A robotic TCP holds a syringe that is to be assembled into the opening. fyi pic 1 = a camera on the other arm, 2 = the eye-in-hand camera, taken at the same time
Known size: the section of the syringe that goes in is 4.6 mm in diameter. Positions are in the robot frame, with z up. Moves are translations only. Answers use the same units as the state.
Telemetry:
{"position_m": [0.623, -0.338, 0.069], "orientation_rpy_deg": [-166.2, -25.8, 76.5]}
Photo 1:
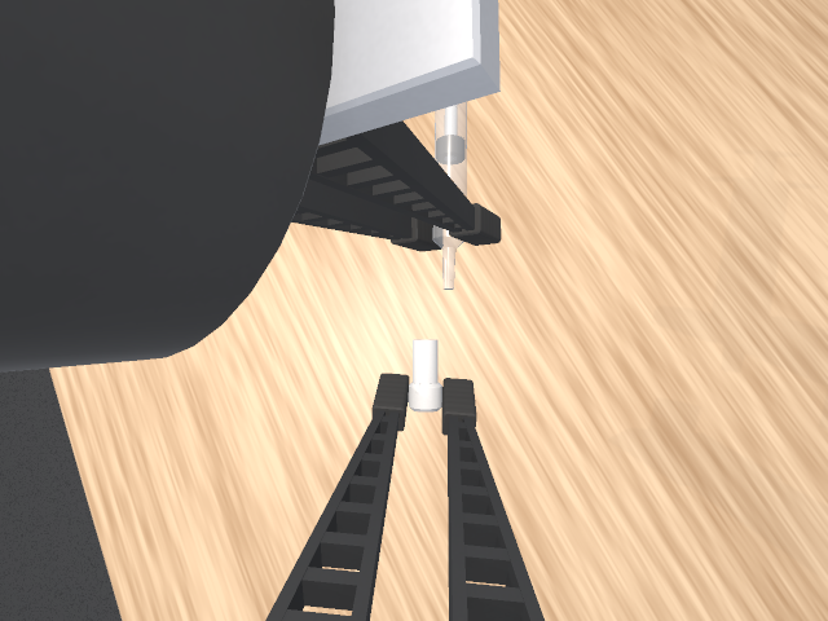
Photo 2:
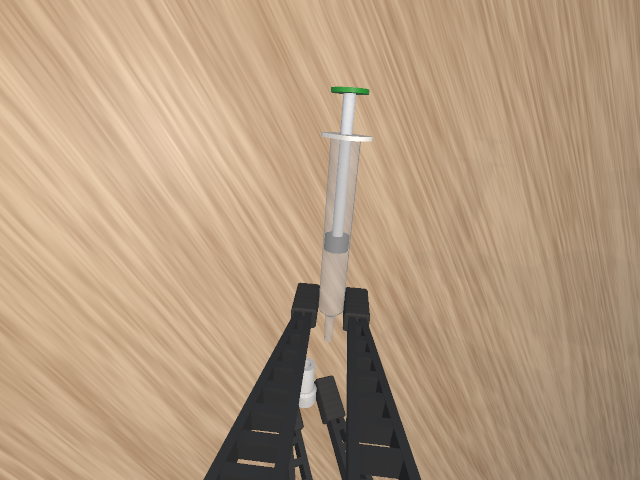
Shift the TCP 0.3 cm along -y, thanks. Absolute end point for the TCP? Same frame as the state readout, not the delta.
[0.623, -0.341, 0.069]
